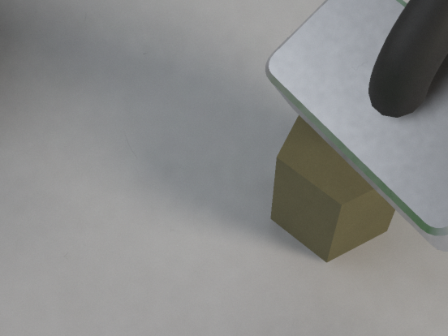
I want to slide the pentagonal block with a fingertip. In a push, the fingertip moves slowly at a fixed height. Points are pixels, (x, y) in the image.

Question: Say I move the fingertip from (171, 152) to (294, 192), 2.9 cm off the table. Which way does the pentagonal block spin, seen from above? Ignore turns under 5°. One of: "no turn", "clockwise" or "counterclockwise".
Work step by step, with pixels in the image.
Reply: In the image, it goes mostly right.
The center of mass is at (336, 179). Projected to the push's height, it's at (338, 169).
The push's line passes below the center of mass.
Pushing right, below the center of mass, turns it counterclockwise.
Answer: counterclockwise
